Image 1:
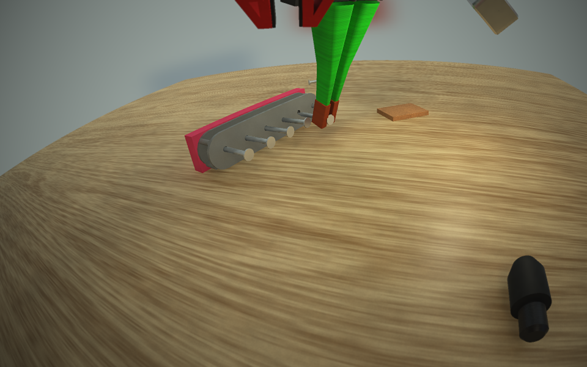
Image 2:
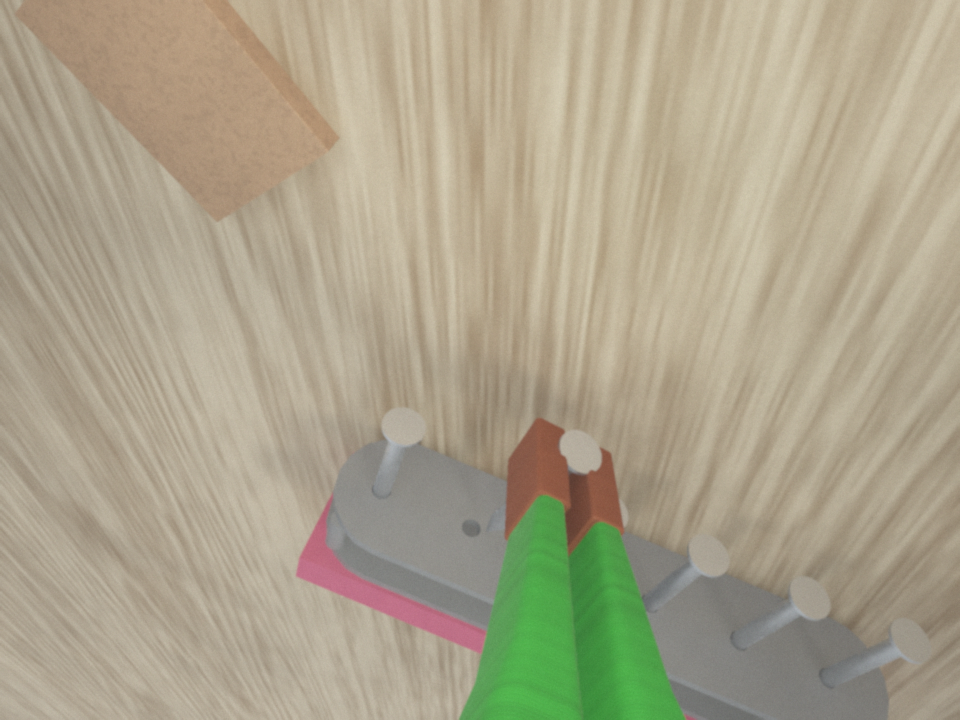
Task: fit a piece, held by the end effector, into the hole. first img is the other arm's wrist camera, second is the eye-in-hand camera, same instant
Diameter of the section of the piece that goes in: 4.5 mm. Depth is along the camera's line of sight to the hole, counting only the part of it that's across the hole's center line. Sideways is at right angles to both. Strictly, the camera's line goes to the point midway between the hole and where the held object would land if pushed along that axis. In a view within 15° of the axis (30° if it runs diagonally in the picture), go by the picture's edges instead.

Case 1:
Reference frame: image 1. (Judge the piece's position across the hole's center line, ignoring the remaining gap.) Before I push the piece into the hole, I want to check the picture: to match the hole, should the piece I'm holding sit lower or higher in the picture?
higher
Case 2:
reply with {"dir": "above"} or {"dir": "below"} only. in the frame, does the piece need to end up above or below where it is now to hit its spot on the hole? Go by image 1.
{"dir": "above"}
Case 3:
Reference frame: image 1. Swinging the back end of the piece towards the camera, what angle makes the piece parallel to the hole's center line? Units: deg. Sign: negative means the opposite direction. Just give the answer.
-9
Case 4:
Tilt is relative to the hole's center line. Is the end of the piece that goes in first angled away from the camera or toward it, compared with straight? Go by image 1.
away
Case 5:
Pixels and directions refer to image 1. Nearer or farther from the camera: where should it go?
farther
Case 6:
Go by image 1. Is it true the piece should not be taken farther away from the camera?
No
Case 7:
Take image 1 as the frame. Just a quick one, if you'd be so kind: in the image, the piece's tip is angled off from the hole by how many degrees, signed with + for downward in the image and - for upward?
-3°
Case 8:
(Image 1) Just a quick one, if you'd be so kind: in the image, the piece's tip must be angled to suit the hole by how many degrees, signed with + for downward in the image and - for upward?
+3°
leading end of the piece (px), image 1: [297, 113]
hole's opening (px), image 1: [298, 112]
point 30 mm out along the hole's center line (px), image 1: [321, 114]
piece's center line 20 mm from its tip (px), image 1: [310, 115]
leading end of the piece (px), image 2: [487, 530]
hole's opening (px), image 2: [471, 528]
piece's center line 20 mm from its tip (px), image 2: [522, 500]
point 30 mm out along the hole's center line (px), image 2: [504, 470]
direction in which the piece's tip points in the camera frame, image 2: [-0.41, 0.52, 0.75]
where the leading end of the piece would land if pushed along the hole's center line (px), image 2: [485, 534]
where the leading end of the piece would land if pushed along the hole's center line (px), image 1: [296, 113]
